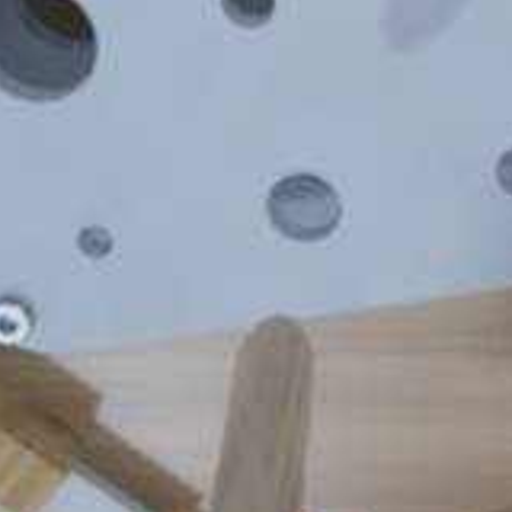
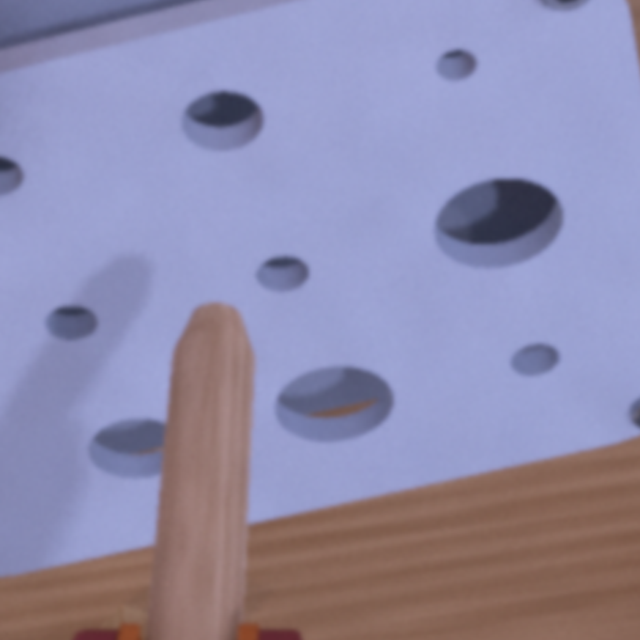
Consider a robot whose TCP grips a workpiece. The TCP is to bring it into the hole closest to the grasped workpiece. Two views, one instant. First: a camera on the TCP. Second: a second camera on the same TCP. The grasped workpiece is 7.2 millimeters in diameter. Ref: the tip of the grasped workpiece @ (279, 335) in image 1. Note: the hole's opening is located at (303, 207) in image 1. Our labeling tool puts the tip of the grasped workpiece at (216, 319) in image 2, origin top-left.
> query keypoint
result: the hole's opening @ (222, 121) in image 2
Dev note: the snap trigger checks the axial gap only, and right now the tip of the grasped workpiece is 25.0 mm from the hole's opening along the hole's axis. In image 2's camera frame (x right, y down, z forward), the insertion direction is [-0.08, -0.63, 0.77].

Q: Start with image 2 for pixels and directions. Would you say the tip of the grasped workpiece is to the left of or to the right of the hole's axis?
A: left
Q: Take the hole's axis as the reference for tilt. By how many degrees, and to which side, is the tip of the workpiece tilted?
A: 6° to the right
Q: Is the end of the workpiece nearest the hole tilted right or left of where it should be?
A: right
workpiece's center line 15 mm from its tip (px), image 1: (266, 430)
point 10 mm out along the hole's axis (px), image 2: (227, 195)
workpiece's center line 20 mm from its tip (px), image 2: (202, 517)
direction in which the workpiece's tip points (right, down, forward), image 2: [0.01, -0.64, 0.77]
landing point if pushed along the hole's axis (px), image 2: (206, 121)
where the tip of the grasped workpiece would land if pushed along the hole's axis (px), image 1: (319, 210)
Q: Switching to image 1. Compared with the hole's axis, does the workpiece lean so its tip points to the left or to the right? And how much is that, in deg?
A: 5° left
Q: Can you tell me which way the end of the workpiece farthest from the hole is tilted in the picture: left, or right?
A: Right
